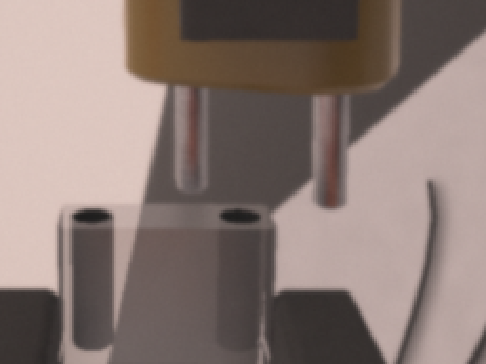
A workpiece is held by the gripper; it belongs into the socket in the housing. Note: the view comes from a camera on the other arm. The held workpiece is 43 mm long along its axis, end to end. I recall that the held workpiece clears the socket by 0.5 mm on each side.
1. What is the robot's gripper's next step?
Roll the workpiece 22° counterclockwise, as seen from its tail end. Shift the workpiece 12 mm left and 7 mm towards the camera. Then push it straight in.
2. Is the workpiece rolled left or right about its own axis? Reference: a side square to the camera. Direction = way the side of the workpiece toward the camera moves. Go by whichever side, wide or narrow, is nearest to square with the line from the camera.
Left
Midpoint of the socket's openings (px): [165, 216]
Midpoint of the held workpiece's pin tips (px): [258, 197]
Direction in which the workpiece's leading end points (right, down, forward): [0.02, 0.99, 0.16]
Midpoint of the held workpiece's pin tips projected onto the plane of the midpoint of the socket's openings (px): [258, 199]
